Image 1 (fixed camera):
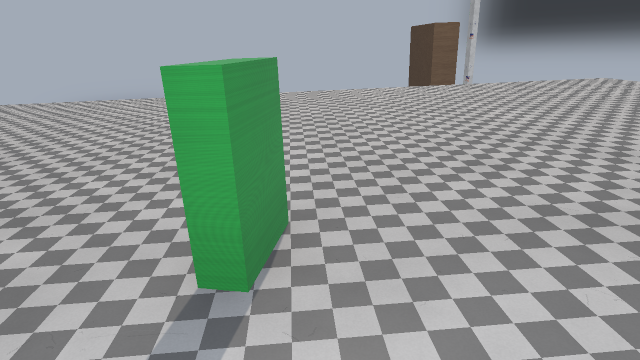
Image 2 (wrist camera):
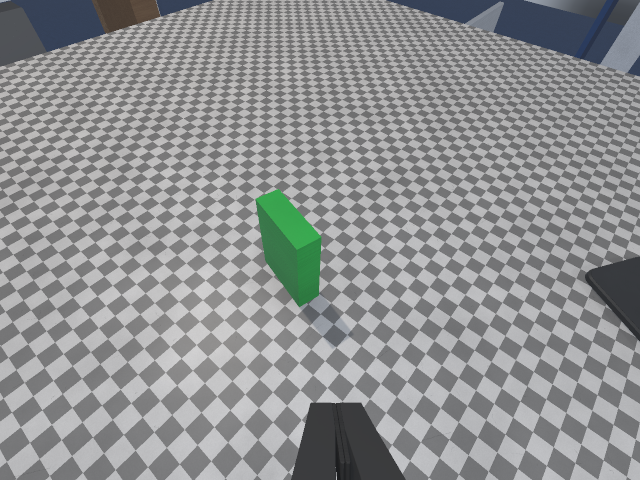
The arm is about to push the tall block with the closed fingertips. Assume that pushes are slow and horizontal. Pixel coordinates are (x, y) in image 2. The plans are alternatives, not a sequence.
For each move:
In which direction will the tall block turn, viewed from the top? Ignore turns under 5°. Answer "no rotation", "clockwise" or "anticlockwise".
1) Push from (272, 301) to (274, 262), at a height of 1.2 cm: clockwise
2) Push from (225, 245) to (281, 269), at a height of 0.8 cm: clockwise
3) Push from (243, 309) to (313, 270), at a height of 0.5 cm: anticlockwise
